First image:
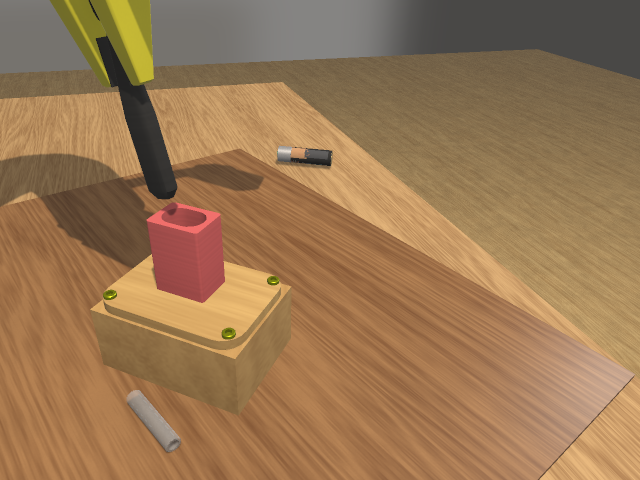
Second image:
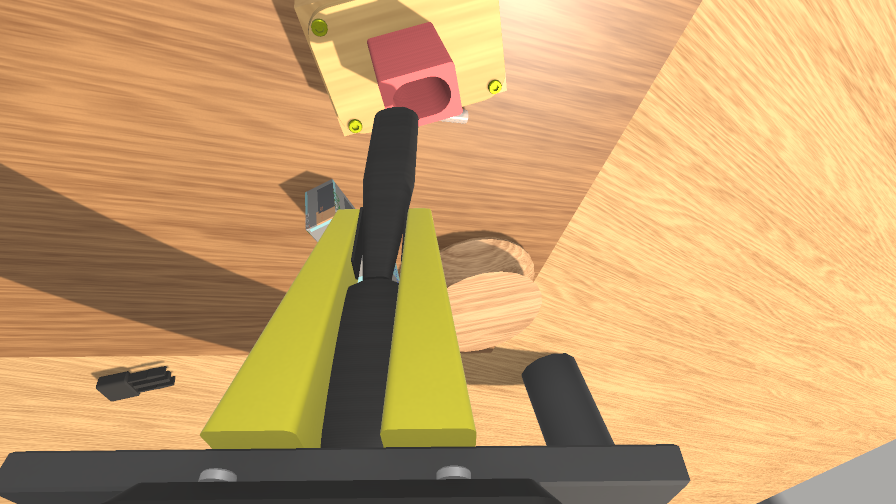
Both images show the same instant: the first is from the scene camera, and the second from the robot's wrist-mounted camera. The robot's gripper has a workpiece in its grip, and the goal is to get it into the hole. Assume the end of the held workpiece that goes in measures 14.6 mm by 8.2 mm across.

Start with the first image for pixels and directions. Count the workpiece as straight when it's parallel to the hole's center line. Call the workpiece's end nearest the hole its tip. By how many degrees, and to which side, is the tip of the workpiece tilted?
9° to the right
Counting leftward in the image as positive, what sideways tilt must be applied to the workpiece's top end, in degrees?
-9°
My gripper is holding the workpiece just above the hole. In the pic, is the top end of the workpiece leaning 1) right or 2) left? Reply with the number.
2
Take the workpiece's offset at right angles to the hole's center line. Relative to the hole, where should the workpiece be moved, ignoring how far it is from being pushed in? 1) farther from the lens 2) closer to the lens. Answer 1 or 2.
2
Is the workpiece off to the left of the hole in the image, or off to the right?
It's off to the left.
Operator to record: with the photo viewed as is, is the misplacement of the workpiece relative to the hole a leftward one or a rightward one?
Leftward
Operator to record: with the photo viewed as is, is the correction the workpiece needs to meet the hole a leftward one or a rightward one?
Rightward
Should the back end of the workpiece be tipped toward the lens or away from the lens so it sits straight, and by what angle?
Toward the lens, 8°
